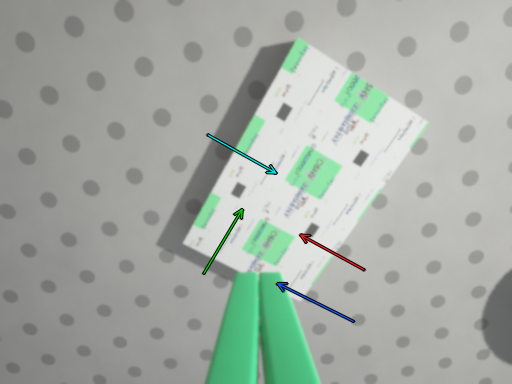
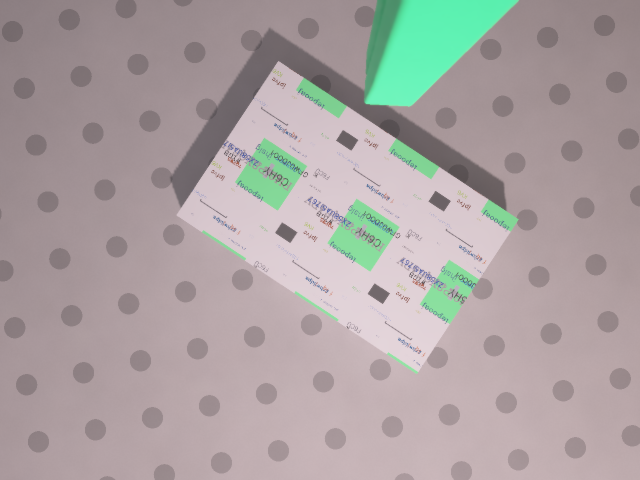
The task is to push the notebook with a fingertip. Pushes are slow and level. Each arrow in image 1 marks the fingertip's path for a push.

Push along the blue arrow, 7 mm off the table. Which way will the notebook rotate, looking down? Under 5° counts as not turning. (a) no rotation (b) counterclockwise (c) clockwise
c
